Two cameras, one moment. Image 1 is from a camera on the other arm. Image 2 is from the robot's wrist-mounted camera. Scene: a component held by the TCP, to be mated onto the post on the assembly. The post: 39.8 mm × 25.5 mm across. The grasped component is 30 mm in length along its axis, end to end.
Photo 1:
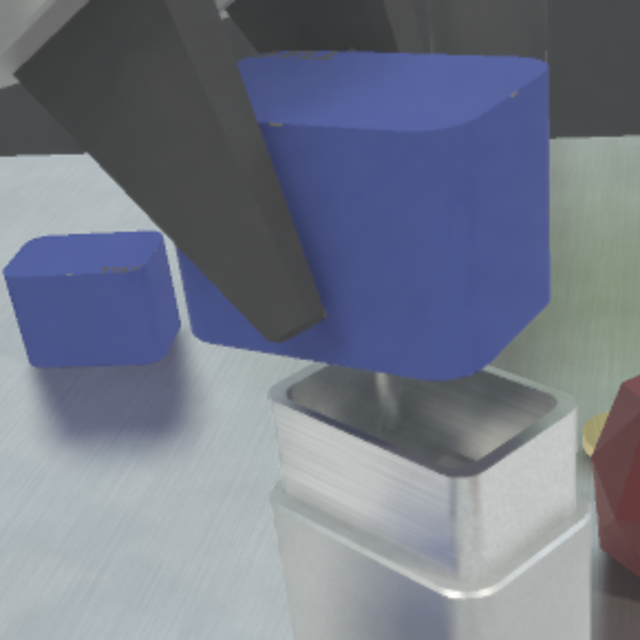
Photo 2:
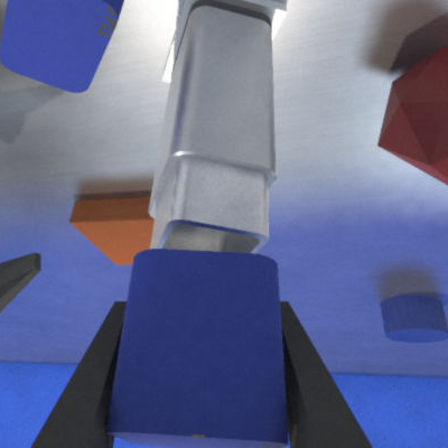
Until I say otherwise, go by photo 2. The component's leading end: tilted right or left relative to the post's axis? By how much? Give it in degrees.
1° left
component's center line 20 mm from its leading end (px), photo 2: (200, 382)
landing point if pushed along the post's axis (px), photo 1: (375, 382)
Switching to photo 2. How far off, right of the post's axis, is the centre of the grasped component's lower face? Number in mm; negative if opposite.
1.5
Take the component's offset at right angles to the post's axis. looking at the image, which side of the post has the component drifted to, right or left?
right
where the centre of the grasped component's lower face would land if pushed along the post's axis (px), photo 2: (208, 244)
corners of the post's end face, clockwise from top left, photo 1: (256, 393), (379, 326), (588, 400), (464, 484)
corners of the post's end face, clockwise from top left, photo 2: (170, 216), (273, 236), (225, 283), (145, 270)
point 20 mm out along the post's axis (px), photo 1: (407, 262)
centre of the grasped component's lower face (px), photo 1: (368, 314)
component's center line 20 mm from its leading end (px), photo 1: (354, 169)
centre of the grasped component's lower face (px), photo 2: (205, 287)
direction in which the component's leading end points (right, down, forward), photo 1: [0.10, 0.80, 0.59]
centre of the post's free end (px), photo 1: (417, 397)
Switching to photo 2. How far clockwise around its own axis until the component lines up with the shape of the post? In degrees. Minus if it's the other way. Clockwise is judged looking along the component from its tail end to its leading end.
15
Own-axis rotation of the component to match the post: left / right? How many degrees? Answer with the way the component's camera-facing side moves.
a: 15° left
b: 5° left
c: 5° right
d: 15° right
d
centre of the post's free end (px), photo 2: (202, 255)
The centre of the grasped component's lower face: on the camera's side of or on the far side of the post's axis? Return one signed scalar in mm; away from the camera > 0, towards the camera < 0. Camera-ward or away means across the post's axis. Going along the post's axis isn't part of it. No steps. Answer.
-7.7
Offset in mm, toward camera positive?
7.7 mm
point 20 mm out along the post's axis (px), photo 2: (195, 335)
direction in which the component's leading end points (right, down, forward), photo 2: [0.05, -0.77, 0.64]
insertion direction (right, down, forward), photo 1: [0.10, 0.79, 0.61]
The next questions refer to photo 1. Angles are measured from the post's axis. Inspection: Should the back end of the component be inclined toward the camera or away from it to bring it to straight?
The back end should be inclined 2° toward the camera.
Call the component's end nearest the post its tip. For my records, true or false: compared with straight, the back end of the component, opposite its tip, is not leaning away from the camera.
False
